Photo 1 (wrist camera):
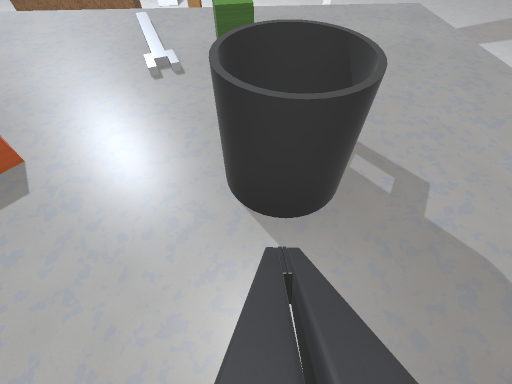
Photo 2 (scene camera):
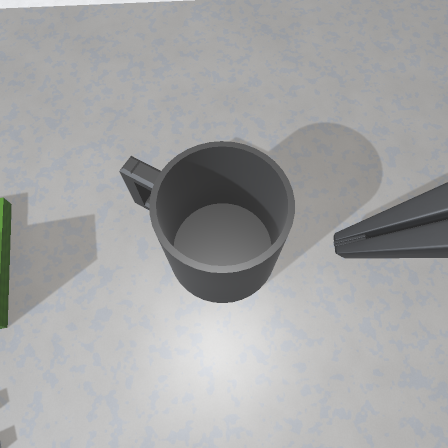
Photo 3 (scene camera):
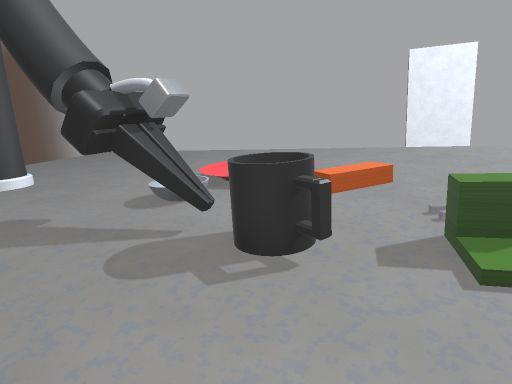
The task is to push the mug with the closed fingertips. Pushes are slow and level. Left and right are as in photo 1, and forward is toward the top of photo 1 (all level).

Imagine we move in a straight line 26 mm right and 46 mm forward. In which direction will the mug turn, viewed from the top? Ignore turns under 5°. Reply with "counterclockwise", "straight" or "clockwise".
counterclockwise

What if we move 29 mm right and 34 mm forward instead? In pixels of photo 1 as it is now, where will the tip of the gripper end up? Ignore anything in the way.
(336, 195)

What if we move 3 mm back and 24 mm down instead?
(278, 286)
